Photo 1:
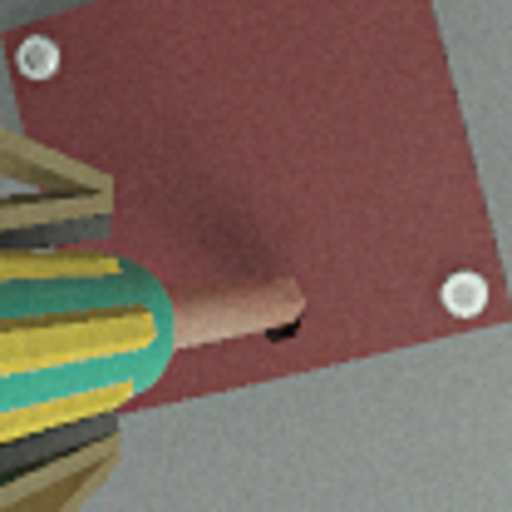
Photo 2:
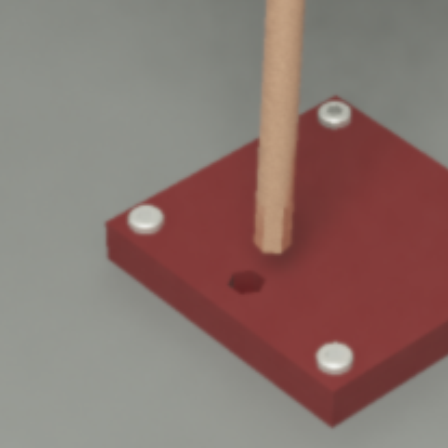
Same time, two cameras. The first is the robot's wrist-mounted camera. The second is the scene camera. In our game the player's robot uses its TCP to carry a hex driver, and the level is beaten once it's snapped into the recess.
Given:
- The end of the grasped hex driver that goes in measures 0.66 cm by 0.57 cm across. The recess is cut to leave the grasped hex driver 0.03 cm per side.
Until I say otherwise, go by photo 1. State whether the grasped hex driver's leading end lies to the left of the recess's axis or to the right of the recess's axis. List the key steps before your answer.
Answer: Leading end at (283, 300), recess at (278, 319)
Gap along the axis ≈ 9.2 mm
Pushed straight in, it lands at (296, 291)
Its miss has a component of 18.1 px to the right
Scale that way ≈ 6.86 px/mm
Offset = 18.1 / 6.86 = 2.6 mm
So: right
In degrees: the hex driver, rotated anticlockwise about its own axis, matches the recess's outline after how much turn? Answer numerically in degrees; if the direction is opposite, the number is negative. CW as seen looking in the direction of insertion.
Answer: 15
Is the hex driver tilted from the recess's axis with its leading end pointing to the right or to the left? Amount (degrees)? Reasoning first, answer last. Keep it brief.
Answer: Leading end at (283, 300)
50 mm back along its center line: (147, 321)
If it were straight, that would be at (178, 364)
The difference has a component of 31.8 px to the left
At about 9.66 px/mm, that's 31.8 / 9.66 = 3.3 mm
Its rear end leans asin(3.3 / 50) = 4° that way, so its leading end points to the right
So: right, 4°
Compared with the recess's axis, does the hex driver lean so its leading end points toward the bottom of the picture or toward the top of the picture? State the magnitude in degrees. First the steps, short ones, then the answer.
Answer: Leading end at (283, 300)
50 mm back along its center line: (147, 321)
If it were straight, that would be at (178, 364)
The difference has a component of 40.9 px toward the top of the picture
At about 10.06 px/mm, that's 40.9 / 10.06 = 4.1 mm
Its rear end leans asin(4.1 / 50) = 5° that way, so its leading end points toward the bottom of the picture
So: down, 5°
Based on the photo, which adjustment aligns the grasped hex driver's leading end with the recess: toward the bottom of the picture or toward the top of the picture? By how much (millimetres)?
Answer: down, 4.0 mm
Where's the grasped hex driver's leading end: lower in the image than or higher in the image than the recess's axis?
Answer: higher
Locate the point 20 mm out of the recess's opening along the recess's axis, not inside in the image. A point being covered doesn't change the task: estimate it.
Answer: (246, 341)
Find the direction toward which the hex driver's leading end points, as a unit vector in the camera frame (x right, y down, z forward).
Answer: [0.22, 0.07, 0.97]
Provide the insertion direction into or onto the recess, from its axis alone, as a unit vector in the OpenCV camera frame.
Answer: [0.16, -0.01, 0.99]
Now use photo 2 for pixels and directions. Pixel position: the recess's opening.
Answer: (246, 282)
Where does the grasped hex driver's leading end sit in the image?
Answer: (272, 245)
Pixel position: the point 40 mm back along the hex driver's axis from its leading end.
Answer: (283, 51)
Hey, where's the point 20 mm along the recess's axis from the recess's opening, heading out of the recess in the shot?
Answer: (246, 196)
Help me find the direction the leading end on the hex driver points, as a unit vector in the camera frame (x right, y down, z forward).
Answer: [-0.04, 0.76, 0.65]
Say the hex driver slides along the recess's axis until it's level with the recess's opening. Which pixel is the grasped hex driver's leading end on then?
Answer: (272, 284)
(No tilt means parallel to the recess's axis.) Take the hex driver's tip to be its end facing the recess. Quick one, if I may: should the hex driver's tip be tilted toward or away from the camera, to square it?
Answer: Away
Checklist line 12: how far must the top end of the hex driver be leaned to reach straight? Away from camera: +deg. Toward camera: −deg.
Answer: -5°
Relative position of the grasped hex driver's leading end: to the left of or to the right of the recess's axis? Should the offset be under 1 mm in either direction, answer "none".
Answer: right
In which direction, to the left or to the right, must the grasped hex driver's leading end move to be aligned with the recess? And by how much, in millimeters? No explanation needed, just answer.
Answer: left, 4.7 mm
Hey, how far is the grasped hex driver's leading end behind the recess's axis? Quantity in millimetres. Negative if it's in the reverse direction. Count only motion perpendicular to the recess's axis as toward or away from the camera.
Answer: -0.6
